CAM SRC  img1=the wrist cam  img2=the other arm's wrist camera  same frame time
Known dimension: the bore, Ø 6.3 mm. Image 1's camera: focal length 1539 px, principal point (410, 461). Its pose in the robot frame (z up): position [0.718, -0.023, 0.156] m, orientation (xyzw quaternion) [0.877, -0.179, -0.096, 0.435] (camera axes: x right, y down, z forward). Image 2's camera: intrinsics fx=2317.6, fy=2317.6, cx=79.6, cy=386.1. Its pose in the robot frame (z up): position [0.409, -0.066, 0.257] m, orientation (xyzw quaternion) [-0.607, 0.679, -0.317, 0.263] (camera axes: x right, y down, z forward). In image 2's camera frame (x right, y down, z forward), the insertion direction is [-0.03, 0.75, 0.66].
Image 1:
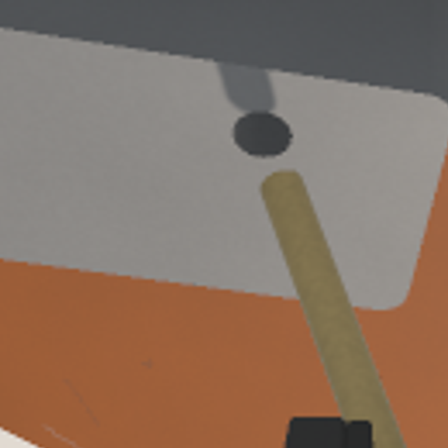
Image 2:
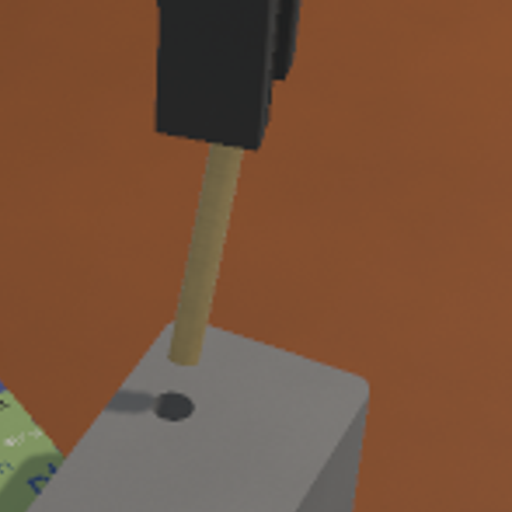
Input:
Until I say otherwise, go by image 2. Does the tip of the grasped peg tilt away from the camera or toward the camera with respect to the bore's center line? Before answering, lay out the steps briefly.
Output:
Tip at (183, 359)
30 mm back along its center line: (223, 166)
If it were straight, that would be at (195, 193)
The difference has a component of 38.2 px away from the camera
At about 4.26 px/mm, that's 38.2 / 4.26 = 9.0 mm
Its tail end leans asin(9.0 / 30) = 17° that way, so its tip points toward the camera
Answer: Toward

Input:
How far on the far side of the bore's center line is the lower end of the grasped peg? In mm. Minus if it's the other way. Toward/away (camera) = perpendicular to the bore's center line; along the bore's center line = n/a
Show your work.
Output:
Image 2: tip at (183, 359), bore at (172, 406)
Image 1: tip at (281, 186), bore at (262, 135)
Let g be the gap along the axis, d the offset away from image 2's camera, and s the offset to the right in image 2
s ≈ 1.1 mm
In image 2 it looks 7.0 mm out along the axis: 0.75 g + 0.67 d = 7.0
In image 1 it looks 2.5 mm across the axis (right is positive): 0.94 d + 0.35 s = 2.5
Solving: g = 7.3 mm, d = 2.3 mm
Answer: +2.3

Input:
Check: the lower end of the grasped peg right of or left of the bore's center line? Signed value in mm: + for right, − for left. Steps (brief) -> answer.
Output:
Tip at (183, 359), bore at (172, 406)
Gap along the axis ≈ 7.3 mm
Pushed straight in, it lands at (180, 396)
Its miss has a component of 7.2 px right
Scale that way ≈ 6.78 px/mm
Offset = 7.2 / 6.78 = 1.1 mm
Answer: +1.1

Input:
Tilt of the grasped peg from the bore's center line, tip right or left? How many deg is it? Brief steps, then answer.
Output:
Tip at (183, 359)
30 mm back along its center line: (223, 166)
If it were straight, that would be at (195, 193)
The difference has a component of 25.8 px right
At about 7.2 px/mm, that's 25.8 / 7.2 = 3.6 mm
Its tail end leans asin(3.6 / 30) = 7° that way, so its tip points left
Answer: 7° left
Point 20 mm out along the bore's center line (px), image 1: (248, 271)
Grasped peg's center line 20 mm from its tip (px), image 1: (335, 330)
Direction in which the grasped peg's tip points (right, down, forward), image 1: [-0.31, -0.79, 0.53]
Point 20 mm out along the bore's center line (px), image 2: (180, 301)
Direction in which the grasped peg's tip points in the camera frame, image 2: [-0.17, 0.90, 0.41]
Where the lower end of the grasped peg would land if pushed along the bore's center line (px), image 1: (286, 139)

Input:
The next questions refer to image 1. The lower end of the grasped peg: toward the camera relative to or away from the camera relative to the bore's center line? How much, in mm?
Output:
0.2 mm away
